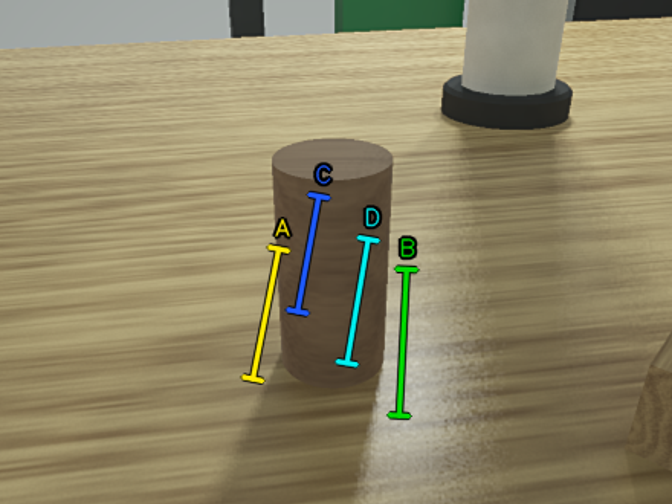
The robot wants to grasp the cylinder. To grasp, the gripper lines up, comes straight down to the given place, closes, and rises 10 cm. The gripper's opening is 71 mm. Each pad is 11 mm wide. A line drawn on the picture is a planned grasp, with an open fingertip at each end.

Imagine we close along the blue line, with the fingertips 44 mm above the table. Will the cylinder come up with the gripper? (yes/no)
yes
